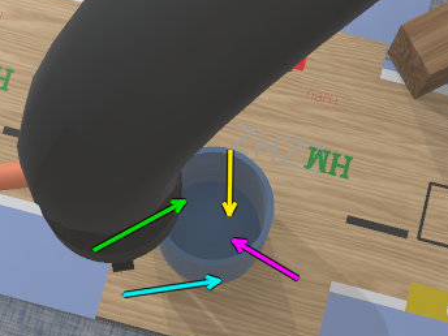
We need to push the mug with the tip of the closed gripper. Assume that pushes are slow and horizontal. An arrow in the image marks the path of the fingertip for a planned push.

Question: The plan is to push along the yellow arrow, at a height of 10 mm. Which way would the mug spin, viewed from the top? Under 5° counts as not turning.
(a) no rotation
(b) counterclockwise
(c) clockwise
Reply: c
